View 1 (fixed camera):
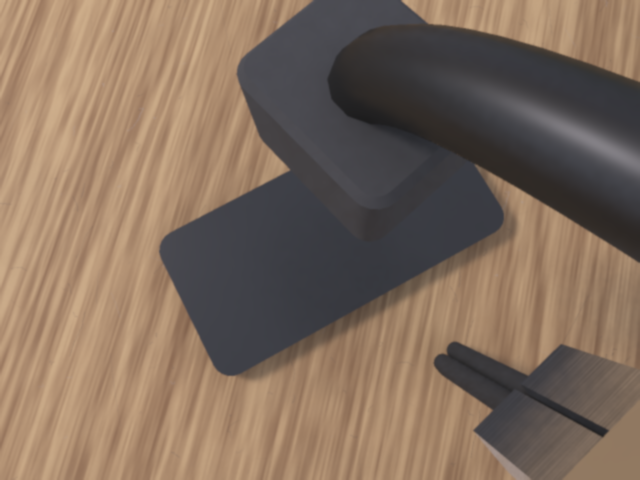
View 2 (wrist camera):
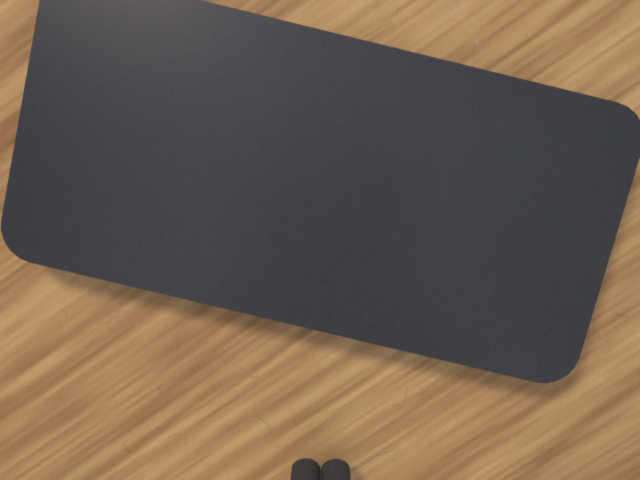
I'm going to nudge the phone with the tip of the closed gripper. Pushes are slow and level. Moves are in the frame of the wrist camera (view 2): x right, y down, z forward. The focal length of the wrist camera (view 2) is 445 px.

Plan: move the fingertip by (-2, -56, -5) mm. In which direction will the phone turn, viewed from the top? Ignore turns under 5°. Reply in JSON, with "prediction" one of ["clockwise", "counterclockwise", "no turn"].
{"prediction": "no turn"}

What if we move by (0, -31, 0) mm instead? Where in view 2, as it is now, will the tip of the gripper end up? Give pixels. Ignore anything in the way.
(320, 347)

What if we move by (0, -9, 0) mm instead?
(320, 435)
